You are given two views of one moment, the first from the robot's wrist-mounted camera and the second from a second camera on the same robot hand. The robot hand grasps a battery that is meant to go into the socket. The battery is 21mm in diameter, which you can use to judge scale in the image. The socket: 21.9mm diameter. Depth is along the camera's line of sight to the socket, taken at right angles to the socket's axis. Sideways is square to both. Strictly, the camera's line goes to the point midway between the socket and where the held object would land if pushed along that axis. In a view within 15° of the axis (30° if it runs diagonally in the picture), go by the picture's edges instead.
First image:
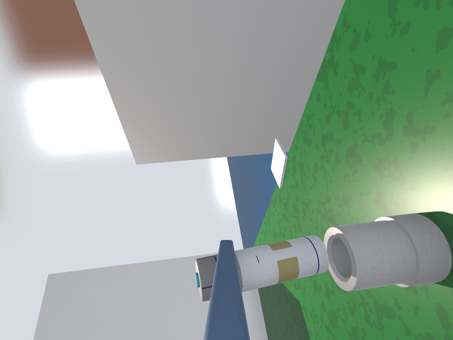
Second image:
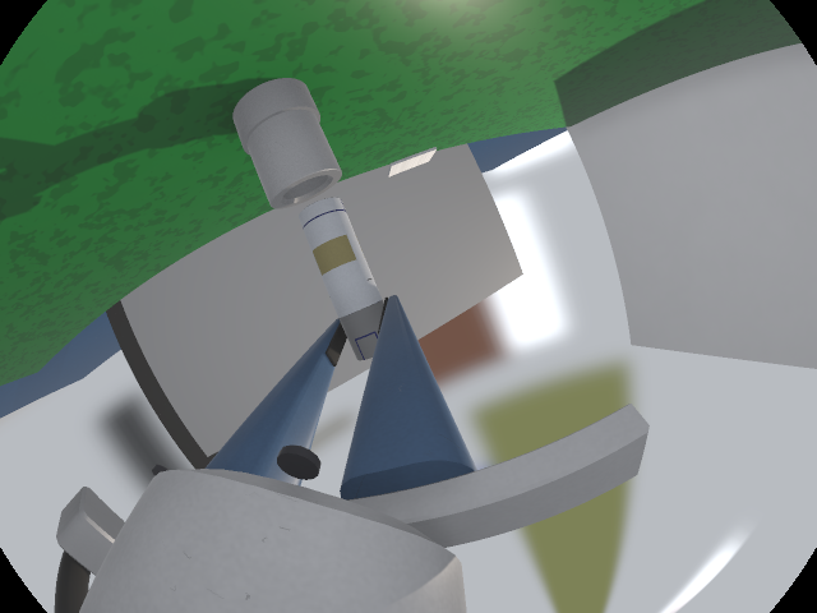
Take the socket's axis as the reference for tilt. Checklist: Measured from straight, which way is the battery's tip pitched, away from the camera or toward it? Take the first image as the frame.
The tip is pitched 6° away from the camera.
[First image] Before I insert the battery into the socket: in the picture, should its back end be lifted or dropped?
Lifted
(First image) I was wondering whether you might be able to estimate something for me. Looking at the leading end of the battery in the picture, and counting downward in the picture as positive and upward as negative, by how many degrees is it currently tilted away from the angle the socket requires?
-4°
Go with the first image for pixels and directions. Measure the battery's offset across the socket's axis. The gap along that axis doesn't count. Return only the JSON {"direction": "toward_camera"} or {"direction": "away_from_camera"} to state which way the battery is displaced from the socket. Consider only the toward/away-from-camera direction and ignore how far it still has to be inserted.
{"direction": "away_from_camera"}
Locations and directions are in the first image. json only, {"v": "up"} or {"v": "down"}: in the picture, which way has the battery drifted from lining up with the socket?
{"v": "up"}
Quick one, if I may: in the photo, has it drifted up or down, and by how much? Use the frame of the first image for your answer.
Up, 3.9 mm
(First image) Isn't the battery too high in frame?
Yes
